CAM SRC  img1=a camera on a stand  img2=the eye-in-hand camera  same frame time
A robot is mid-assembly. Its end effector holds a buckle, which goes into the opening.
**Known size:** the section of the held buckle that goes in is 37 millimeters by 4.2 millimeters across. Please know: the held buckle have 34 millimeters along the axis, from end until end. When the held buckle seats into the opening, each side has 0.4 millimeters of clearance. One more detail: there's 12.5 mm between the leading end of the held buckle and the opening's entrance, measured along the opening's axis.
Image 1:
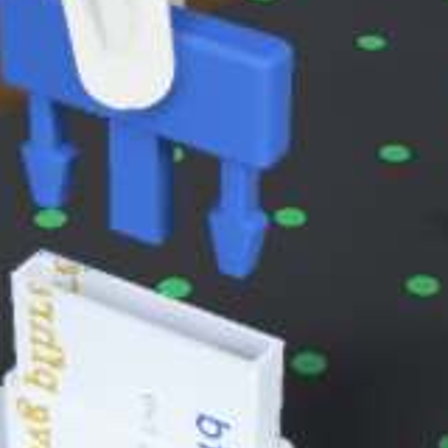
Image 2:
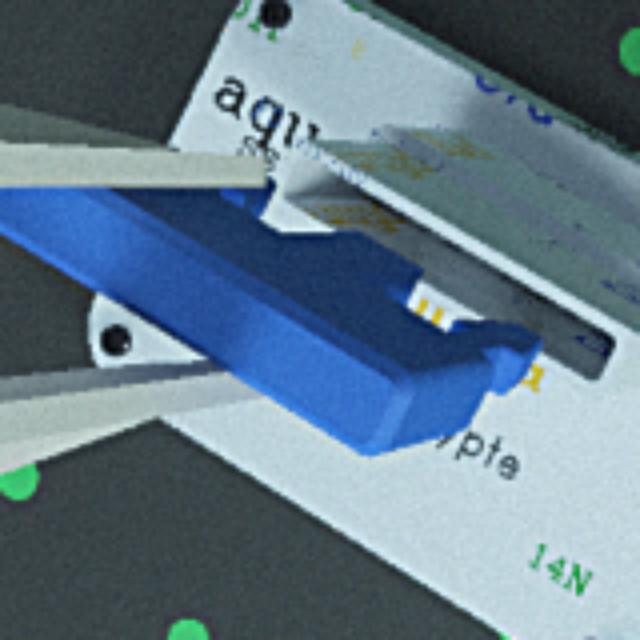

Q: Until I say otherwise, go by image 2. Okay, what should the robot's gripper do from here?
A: It's lined up and straight, so guide it straight in.
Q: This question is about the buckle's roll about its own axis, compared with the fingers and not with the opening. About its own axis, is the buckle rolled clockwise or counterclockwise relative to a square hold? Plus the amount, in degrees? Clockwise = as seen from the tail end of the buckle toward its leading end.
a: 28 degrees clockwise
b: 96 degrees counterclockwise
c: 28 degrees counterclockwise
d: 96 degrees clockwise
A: a
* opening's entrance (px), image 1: (145, 307)
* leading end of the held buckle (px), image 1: (143, 232)
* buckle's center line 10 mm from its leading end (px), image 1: (142, 169)
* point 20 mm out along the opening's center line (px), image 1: (144, 185)
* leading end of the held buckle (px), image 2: (383, 270)
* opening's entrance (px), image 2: (446, 266)
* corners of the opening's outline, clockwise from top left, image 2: (300, 151), (620, 339), (596, 386), (278, 197)
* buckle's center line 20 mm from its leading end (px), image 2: (267, 278)
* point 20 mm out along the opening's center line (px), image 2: (345, 274)
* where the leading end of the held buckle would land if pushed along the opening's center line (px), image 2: (444, 265)
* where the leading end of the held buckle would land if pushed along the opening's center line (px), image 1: (143, 307)
